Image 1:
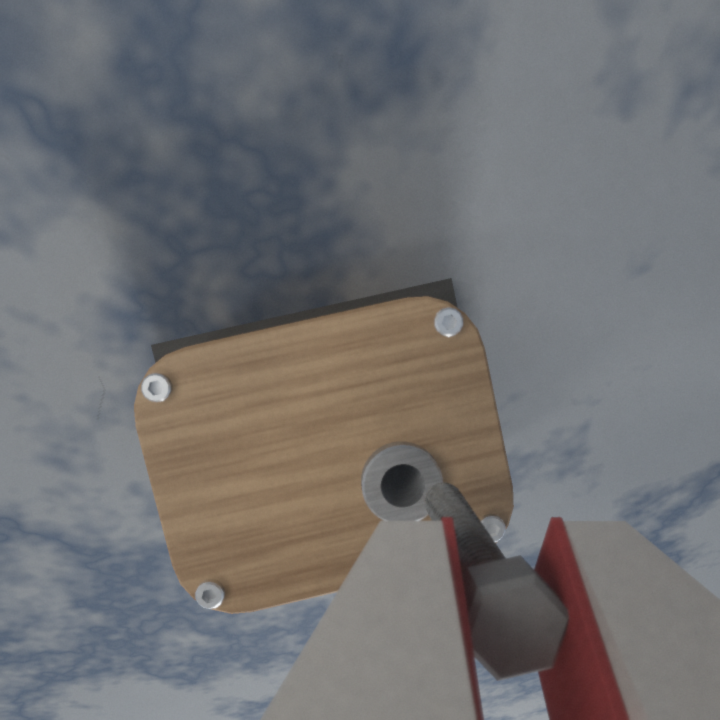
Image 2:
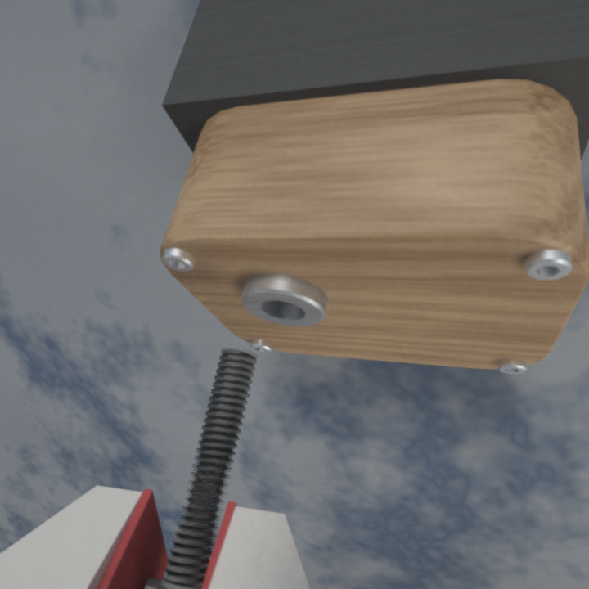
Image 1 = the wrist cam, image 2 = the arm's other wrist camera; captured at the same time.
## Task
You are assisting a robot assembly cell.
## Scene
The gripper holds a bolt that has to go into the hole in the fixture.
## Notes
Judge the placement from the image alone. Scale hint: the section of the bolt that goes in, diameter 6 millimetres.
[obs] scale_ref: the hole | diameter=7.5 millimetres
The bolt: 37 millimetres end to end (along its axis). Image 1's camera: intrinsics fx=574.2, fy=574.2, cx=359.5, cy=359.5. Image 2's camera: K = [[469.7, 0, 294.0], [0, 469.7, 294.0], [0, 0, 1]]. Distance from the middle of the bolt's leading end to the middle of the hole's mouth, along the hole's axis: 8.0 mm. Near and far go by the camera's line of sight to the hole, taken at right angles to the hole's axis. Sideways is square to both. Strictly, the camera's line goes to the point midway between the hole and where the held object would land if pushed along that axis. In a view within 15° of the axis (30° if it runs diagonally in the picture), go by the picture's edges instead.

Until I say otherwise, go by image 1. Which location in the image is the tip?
(442, 500)

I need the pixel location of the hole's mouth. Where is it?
(402, 485)

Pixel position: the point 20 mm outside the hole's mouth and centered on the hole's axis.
(420, 531)

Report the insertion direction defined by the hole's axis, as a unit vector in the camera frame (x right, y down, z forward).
[-0.04, -0.09, 1.00]

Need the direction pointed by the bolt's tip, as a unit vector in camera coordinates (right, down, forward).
[-0.04, -0.09, 1.00]

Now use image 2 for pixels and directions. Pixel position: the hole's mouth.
(282, 310)

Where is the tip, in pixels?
(239, 352)

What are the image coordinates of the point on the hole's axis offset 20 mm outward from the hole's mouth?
(256, 436)

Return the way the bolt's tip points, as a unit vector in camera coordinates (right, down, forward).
[0.18, -0.89, 0.41]

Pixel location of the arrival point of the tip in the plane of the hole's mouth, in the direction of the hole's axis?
(251, 306)

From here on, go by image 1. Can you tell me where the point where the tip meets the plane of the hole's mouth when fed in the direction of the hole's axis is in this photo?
(434, 484)

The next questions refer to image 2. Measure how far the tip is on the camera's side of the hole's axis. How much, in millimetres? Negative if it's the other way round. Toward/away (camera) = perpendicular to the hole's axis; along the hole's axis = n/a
-1.2

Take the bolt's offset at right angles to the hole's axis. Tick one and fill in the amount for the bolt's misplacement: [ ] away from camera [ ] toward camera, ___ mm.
Away from camera, 1.2 mm

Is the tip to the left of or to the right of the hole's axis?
Left

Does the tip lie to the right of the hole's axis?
No

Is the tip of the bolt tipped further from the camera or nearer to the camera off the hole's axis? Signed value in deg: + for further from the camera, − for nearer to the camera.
0
